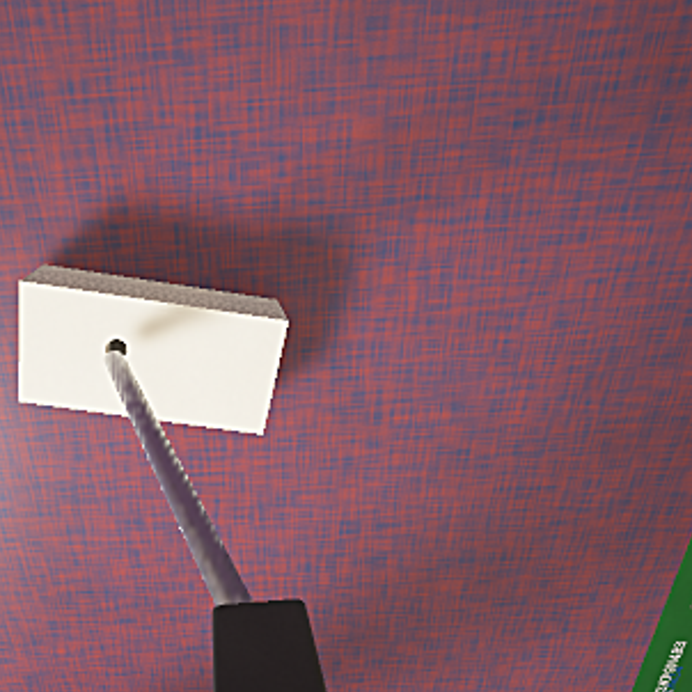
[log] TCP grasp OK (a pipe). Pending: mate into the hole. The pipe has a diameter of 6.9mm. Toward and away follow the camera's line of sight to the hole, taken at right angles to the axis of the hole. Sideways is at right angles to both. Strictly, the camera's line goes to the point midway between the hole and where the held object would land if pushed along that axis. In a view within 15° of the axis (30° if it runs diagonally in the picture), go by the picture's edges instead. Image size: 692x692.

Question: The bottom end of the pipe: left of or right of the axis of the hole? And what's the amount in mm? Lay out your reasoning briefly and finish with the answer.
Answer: Tip at (114, 359), hole at (116, 349)
Gap along the axis ≈ 8.5 mm
Pushed straight in, it lands at (117, 351)
Its miss has a component of 1.3 px right
Scale that way ≈ 2.89 px/mm
Offset = 1.3 / 2.89 = 0.4 mm
Answer: Right, 0.4 mm
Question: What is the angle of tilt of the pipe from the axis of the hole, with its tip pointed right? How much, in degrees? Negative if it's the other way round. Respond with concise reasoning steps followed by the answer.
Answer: Tip at (114, 359)
50 mm back along its center line: (158, 448)
If it were straight, that would be at (85, 428)
The difference has a component of 76.2 px right
At about 3.87 px/mm, that's 76.2 / 3.87 = 19.7 mm
Its back end leans asin(19.7 / 50) = 23° that way, so its tip points left
Answer: -23
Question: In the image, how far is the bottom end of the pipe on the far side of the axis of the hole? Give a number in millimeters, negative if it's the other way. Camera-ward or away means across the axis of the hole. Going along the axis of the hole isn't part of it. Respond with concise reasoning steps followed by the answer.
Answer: Tip at (114, 359), hole at (116, 349)
Gap along the axis ≈ 8.5 mm
Pushed straight in, it lands at (117, 351)
Its miss has a component of 1.6 px away from the camera
Scale that way ≈ 2.66 px/mm
Offset = 1.6 / 2.66 = 0.6 mm
Answer: 0.6
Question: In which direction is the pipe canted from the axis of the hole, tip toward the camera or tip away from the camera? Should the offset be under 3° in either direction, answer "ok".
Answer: ok
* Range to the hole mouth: 19.2 cm
